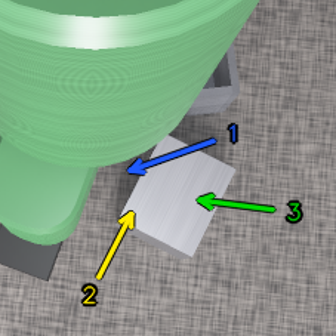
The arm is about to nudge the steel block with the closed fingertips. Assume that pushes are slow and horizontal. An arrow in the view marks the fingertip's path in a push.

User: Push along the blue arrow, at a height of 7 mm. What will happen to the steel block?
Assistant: It slides, and turns counterclockwise by about 40° (seen from above).
